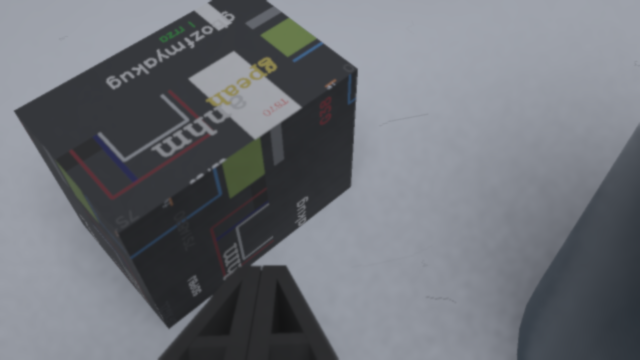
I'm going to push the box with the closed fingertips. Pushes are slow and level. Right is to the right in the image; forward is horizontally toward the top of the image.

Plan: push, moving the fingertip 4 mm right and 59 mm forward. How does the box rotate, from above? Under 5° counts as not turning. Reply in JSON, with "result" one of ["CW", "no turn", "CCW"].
{"result": "CCW"}

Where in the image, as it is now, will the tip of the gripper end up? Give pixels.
(290, 80)

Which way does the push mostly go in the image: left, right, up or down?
up

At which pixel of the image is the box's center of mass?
(206, 154)

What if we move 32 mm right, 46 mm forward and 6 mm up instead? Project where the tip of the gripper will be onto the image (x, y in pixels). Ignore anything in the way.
(409, 104)

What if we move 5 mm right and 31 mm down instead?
(296, 355)
